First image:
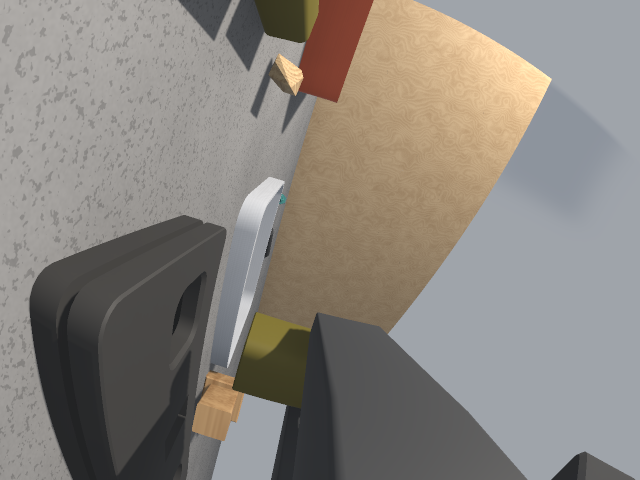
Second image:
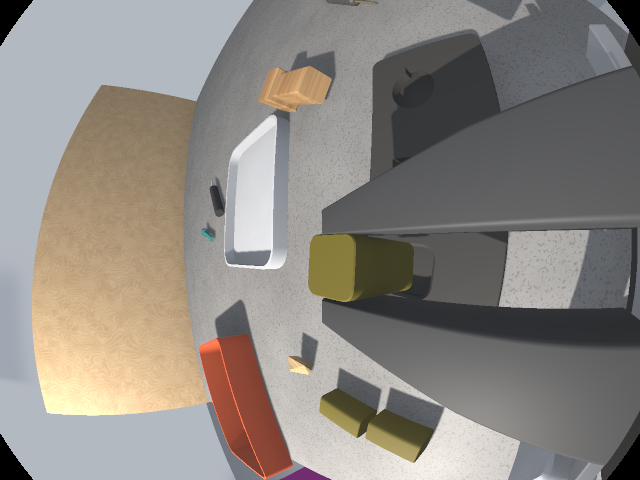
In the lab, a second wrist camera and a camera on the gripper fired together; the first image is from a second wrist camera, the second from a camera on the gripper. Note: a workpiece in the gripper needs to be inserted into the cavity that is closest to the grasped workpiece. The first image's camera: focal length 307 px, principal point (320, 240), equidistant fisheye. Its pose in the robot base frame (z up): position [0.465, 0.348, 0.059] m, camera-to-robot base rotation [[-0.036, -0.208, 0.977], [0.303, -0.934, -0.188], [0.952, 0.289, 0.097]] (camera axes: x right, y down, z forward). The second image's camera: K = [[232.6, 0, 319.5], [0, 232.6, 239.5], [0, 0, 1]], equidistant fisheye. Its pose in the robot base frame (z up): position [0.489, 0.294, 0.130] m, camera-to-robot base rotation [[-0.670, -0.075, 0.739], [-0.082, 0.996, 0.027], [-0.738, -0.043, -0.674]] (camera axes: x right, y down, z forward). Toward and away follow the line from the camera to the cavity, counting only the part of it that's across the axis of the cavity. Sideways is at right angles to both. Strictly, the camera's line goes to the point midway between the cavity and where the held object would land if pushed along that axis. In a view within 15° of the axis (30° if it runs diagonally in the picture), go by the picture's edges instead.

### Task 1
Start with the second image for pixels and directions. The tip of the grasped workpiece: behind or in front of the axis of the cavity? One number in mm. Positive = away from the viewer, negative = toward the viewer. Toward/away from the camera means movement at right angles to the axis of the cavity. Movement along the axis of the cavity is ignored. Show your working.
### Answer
The second image: tip at (392, 265), cavity at (408, 270)
The first image: tip at (243, 350), cavity at (188, 319)
Let g be the gap along the axis, d the offset away from the second image's camera, and s the offset downward in the second image
s ≈ -2.6 mm
In the second image it looks 5.3 mm out along the axis: 0.44 g + 0.9 d + 0.03 s = 5.3
In the first image it looks 15.3 mm out along the axis: 0.97 g + 0.16 d - 0.17 s = 15.3
Solving: g = 15.6 mm, d = -1.6 mm
So: -1.6

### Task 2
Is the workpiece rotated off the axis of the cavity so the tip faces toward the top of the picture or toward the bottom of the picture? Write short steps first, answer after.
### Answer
Tip at (392, 265)
30 mm back along its center line: (335, 266)
If it were straight, that would be at (335, 270)
The difference has a component of 4.0 px toward the top of the picture
At about 3.79 px/mm, that's 4.0 / 3.79 = 1.1 mm
Its rear end leans asin(1.1 / 30) = 2° that way, so its tip points toward the bottom of the picture
So: down

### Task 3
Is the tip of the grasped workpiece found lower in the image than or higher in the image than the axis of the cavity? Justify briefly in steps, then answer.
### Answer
Tip at (392, 265), cavity at (408, 270)
Gap along the axis ≈ 15.5 mm
Pushed straight in, it lands at (410, 263)
Its miss has a component of 6.3 px toward the top of the picture
Scale that way ≈ 2.39 px/mm
Offset = 6.3 / 2.39 = 2.6 mm
So: higher

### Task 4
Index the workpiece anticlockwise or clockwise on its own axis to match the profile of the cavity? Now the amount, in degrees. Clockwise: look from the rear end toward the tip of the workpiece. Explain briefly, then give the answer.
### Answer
Across its tip, its midline runs from (391, 288) to (393, 242)
Matched to the cavity, that would run from (389, 288) to (395, 242)
So it's rolled about 6° anticlockwise
So: 6 deg clockwise
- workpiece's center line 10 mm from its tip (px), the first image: (281, 361)
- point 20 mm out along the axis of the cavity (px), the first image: (263, 343)
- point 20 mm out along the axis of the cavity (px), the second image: (383, 274)
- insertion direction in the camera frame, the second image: [0.74, 0.04, 0.67]
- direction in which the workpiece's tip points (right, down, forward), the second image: [0.74, 0.08, 0.67]
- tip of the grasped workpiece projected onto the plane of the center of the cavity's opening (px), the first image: (185, 331)

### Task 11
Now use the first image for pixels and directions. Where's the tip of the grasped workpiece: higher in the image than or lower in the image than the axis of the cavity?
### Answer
lower

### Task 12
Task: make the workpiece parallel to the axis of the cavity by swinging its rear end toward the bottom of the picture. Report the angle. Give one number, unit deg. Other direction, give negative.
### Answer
-1
